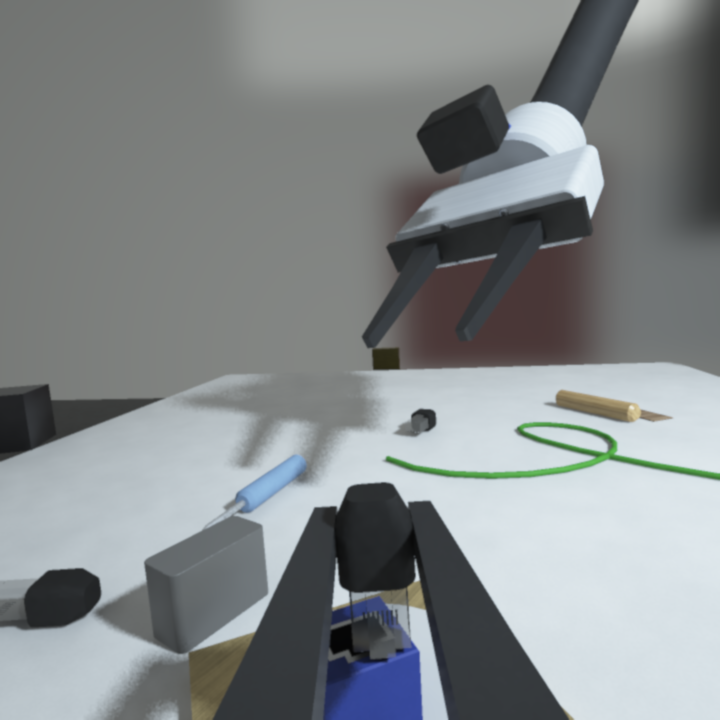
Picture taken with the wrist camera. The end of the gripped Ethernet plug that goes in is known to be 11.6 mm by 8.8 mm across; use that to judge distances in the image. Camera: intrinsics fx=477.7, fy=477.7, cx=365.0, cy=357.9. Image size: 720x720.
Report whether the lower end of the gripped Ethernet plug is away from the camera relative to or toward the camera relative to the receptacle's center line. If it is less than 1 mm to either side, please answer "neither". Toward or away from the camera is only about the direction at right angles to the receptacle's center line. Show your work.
Tip at (381, 638), receptacle at (354, 634)
Gap along the axis ≈ 1.3 mm
Pushed straight in, it lands at (382, 644)
Its miss has a component of 12.5 px toward the camera
Scale that way ≈ 3.38 px/mm
Offset = 12.5 / 3.38 = 3.7 mm
Answer: toward
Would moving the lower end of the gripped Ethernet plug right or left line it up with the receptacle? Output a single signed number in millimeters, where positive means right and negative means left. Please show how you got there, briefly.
Tip at (381, 638), receptacle at (354, 634)
Gap along the axis ≈ 1.3 mm
Pushed straight in, it lands at (382, 644)
Its miss has a component of 26.8 px right
Scale that way ≈ 4.73 px/mm
Offset = 26.8 / 4.73 = 5.7 mm
Answer: -5.7
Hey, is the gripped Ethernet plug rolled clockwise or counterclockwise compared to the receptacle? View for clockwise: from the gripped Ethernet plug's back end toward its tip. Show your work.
Across its tip, its midline runs from (354, 641) to (409, 636)
Matched to the receptacle, that would run from (356, 648) to (406, 629)
So it's rolled about 22° clockwise
Answer: clockwise
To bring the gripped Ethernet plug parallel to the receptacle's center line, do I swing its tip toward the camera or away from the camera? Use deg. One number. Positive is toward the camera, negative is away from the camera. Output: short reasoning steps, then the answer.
If it were straight, the gripped Ethernet plug would be seen about 52° from end-on
It's seen about 52° from end-on
Its back end leans 52 - 52 = 0°
Answer: 0
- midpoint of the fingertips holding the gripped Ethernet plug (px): (373, 515)
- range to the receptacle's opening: 11.9 cm
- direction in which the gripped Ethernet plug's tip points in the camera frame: [0.07, 0.99, 0.14]
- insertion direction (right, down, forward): [0.06, 0.99, 0.13]
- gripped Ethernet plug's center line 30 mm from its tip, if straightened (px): (374, 501)
